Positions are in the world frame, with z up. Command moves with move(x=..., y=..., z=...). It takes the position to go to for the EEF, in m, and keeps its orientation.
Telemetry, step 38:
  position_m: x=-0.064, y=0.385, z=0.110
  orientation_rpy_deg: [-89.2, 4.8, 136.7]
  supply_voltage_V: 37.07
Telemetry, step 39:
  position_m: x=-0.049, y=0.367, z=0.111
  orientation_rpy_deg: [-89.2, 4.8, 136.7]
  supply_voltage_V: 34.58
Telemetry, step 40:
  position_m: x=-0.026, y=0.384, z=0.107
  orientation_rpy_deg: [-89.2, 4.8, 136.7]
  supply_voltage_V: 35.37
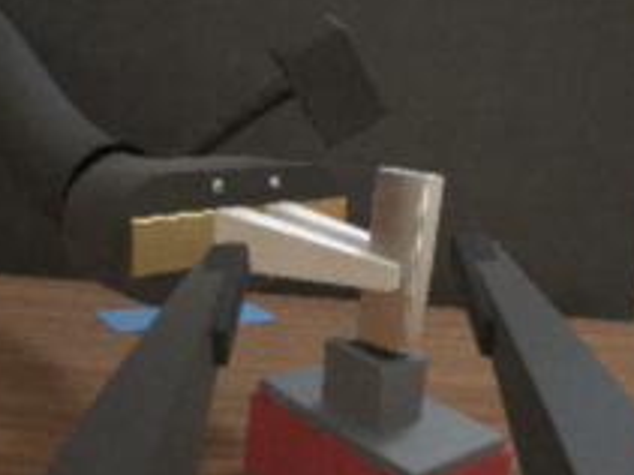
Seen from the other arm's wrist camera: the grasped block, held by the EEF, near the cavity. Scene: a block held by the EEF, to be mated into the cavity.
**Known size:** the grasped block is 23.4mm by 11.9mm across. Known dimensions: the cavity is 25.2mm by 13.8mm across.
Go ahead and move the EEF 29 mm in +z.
move(x=-0.026, y=0.384, z=0.136)
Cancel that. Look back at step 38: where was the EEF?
x=-0.064, y=0.385, z=0.110
